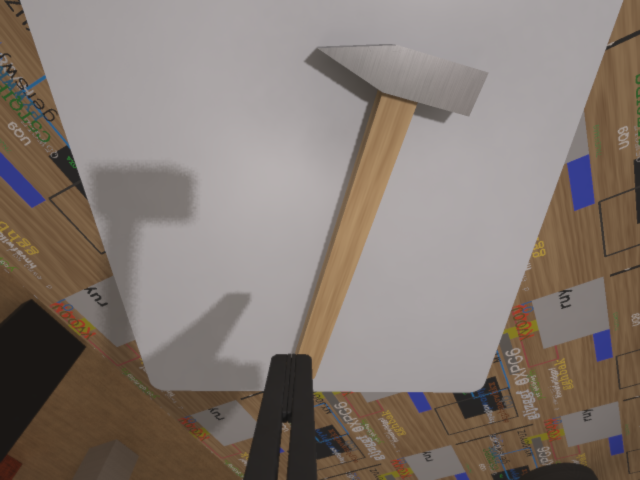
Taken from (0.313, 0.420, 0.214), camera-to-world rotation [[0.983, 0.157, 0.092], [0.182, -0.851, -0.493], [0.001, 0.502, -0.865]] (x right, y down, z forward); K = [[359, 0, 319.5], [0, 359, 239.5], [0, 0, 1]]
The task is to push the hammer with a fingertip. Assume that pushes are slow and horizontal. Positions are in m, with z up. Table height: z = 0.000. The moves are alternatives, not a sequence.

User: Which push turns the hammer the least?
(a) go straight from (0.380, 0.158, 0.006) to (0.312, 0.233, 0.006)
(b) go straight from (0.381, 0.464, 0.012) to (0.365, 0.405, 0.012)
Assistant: (b)

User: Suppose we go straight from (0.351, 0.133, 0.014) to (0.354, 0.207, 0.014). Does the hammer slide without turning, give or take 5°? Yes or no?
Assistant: Yes

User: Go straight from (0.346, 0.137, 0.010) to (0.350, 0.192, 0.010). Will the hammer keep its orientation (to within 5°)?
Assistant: Yes.

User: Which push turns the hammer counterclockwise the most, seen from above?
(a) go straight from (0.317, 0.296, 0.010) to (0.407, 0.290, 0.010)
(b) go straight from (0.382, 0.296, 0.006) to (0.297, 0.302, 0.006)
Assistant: (a)

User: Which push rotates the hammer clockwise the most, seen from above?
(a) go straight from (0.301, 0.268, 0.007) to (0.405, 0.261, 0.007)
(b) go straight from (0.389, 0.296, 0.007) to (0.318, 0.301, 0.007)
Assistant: (b)
